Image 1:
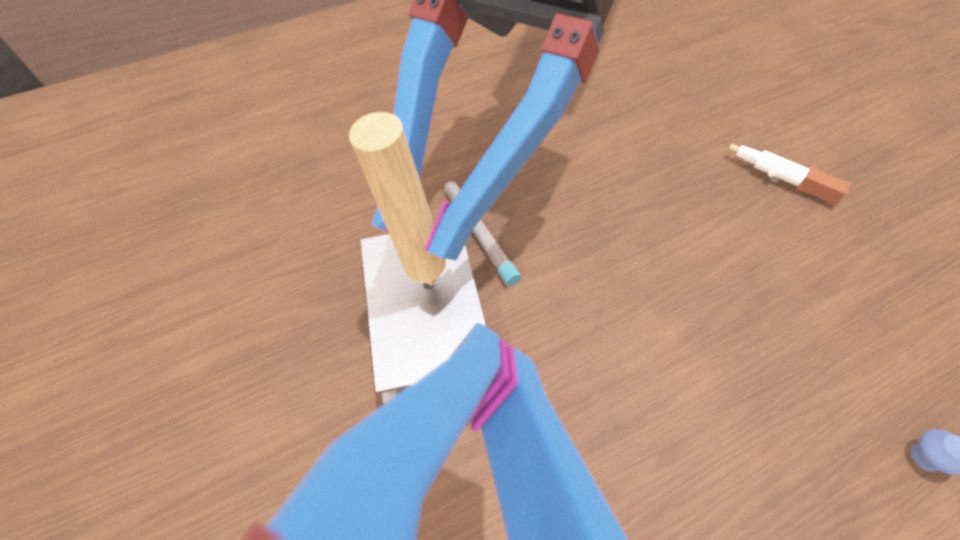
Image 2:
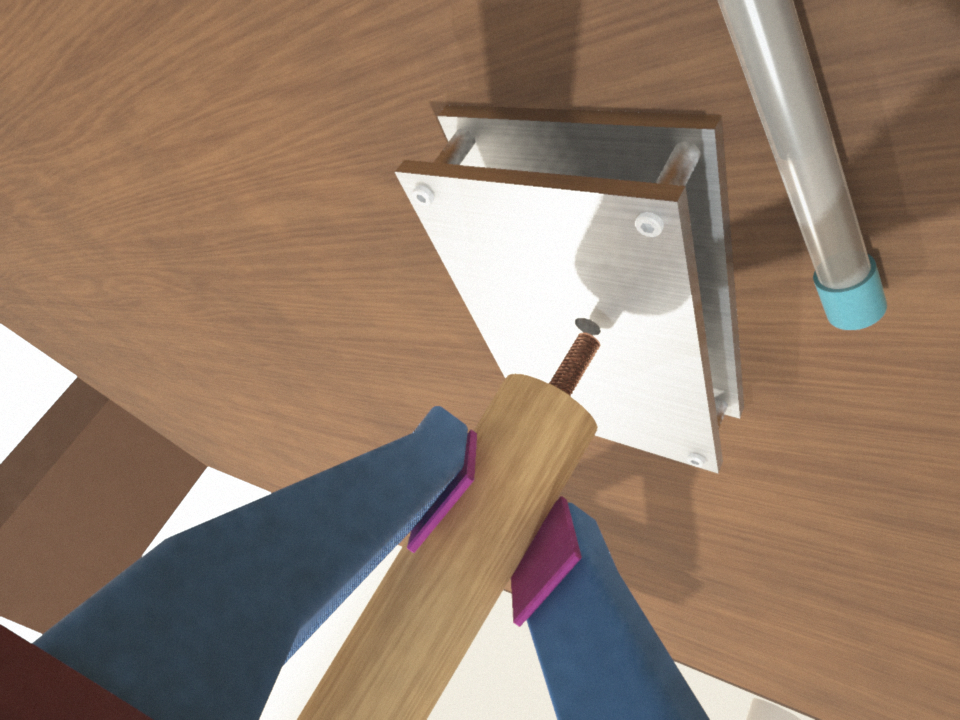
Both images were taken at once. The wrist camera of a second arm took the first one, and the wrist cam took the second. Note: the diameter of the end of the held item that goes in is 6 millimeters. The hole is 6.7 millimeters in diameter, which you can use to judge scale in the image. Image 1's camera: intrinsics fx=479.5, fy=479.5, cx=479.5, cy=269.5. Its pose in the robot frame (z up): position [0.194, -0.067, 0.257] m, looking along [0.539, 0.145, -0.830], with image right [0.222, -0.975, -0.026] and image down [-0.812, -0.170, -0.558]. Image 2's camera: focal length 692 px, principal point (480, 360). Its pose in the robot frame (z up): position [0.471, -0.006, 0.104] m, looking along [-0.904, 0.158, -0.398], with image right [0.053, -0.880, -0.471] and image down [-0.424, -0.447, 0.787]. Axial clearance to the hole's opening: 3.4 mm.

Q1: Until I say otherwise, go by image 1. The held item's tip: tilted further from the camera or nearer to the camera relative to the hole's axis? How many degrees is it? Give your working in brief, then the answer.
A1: Tip at (431, 280)
50 mm back along its center line: (412, 230)
If it were straight, that would be at (419, 225)
The difference has a component of 3.2 px nearer to the camera
At about 1.58 px/mm, that's 3.2 / 1.58 = 2.0 mm
Its tail end leans asin(2.0 / 50) = 2° that way, so its tip points further from the camera
Answer: Further, 2°
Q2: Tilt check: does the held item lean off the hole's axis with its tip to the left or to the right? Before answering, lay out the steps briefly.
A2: Tip at (431, 280)
50 mm back along its center line: (412, 230)
If it were straight, that would be at (419, 225)
The difference has a component of 8.2 px to the left
At about 2.06 px/mm, that's 8.2 / 2.06 = 4.0 mm
Its tail end leans asin(4.0 / 50) = 5° that way, so its tip points to the right
Answer: Right
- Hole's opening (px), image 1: (428, 284)
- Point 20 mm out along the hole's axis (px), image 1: (424, 265)
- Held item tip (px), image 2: (589, 339)
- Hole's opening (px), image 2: (587, 326)
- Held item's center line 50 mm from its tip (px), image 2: (475, 530)
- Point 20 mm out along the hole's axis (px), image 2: (550, 396)
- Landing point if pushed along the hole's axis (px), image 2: (595, 328)
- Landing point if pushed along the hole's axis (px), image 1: (431, 283)
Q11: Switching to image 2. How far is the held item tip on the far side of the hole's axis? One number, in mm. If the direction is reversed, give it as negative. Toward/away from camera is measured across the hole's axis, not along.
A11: -1.0
